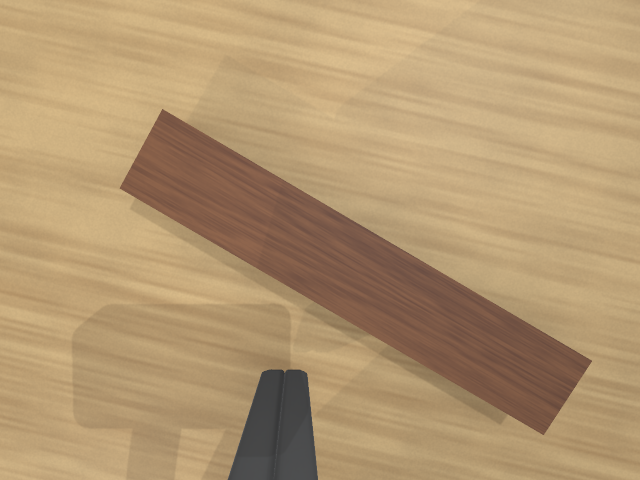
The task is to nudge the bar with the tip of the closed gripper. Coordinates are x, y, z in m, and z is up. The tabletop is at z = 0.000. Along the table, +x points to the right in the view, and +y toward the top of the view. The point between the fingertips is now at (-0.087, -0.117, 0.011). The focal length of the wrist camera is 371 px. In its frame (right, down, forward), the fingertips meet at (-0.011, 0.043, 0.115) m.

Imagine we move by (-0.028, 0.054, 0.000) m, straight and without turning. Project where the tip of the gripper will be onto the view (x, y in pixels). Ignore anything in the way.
(193, 204)

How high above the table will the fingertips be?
0.011 m

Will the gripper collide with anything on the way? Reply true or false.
true

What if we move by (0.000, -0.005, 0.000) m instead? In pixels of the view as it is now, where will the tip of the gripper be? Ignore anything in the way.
(285, 393)
